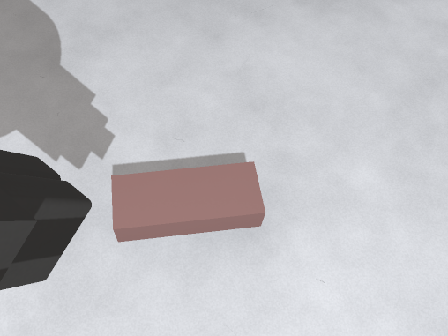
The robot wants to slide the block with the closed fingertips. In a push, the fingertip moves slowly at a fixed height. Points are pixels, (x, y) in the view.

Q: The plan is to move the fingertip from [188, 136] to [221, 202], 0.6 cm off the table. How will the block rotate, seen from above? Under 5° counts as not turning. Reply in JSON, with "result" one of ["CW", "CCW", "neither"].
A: {"result": "CW"}

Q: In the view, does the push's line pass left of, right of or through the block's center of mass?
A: Right of it

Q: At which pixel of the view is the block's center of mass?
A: [186, 201]
